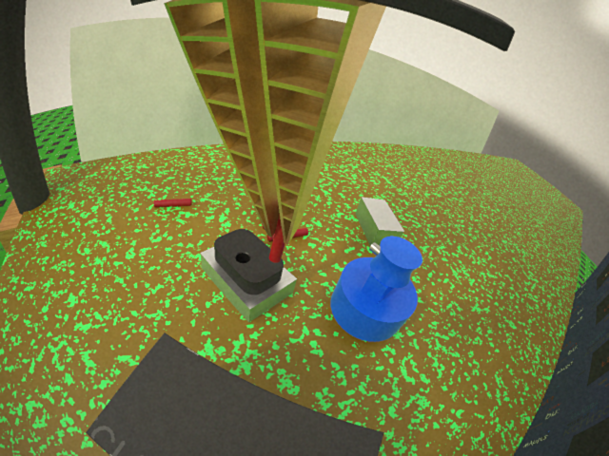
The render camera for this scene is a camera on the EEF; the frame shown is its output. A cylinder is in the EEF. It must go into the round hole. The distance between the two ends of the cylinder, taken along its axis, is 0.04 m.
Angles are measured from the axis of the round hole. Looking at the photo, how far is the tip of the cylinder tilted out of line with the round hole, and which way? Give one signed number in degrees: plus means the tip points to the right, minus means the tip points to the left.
-3.3°
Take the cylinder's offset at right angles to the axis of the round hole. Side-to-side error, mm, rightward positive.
21 mm
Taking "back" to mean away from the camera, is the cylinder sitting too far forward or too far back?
too far forward
